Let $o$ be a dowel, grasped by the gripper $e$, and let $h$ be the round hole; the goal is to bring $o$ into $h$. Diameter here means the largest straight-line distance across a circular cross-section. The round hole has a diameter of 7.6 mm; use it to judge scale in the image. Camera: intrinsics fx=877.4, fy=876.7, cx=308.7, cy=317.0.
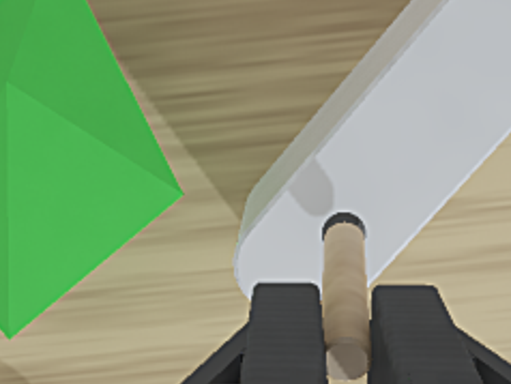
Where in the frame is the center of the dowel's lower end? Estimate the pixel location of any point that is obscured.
(344, 240)
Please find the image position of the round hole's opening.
(343, 233)
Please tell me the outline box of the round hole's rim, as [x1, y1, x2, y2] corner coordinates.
[321, 211, 365, 255]
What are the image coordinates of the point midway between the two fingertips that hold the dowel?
(343, 336)
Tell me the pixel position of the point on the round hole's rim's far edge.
(348, 254)
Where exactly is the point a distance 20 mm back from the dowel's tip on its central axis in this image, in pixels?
(344, 295)
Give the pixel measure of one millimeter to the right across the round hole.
5.9
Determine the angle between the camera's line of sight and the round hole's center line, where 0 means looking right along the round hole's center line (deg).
15.1
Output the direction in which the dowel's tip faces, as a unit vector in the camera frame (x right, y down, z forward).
[0.03, -0.48, 0.88]
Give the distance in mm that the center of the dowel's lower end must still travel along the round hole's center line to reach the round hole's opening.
4.3 mm
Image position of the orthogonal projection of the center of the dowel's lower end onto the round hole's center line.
(345, 240)
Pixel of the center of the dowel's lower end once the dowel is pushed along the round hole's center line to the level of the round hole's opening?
(342, 233)
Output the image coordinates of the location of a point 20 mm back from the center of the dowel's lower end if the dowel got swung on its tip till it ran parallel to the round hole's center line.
(351, 276)
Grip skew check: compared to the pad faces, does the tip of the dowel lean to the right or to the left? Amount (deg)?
2.4° right
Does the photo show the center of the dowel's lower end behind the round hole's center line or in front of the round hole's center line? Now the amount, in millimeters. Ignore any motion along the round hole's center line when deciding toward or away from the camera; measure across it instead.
0.1 mm in front
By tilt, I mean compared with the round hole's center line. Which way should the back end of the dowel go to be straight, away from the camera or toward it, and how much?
Toward the camera, 7.5 degrees.
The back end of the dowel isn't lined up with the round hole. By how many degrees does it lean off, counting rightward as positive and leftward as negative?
-4.3°
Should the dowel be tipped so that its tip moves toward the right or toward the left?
Its tip should move toward the left.
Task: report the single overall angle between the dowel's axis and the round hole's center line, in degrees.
8.6
